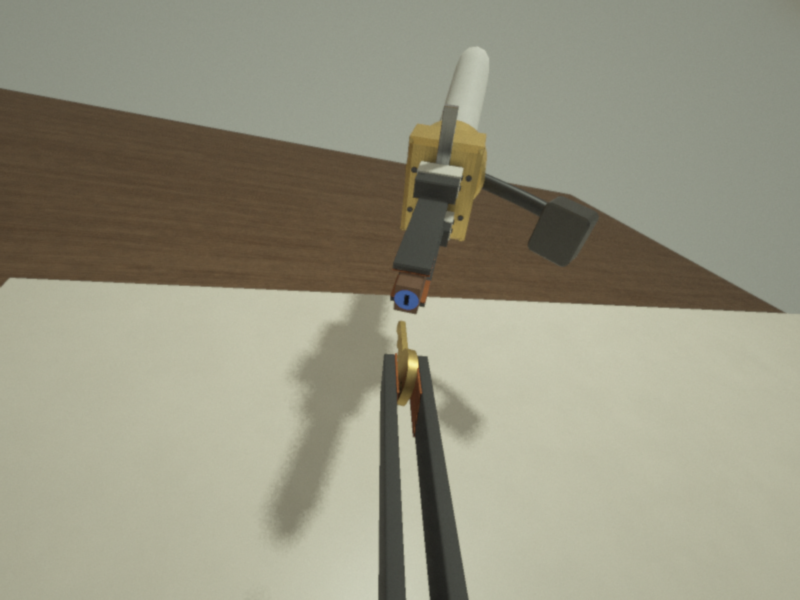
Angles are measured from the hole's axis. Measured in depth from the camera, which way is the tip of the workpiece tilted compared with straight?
Away from the camera
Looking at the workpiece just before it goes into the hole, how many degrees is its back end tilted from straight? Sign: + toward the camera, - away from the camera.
+14°
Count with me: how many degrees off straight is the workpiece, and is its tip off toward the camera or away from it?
14 degrees, away from the camera.
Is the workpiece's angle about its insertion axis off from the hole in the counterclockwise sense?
No.
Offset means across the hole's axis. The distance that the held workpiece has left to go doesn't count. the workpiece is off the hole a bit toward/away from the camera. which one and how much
toward, 11 mm
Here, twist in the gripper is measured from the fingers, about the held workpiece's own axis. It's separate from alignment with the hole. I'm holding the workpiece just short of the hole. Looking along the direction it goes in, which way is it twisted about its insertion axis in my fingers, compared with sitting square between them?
Clockwise
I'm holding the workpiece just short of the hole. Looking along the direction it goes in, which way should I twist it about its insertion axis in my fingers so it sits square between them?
Counterclockwise
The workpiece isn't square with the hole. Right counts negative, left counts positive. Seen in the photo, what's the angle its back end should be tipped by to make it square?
11°
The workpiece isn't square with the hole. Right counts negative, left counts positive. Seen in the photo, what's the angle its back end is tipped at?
-11°
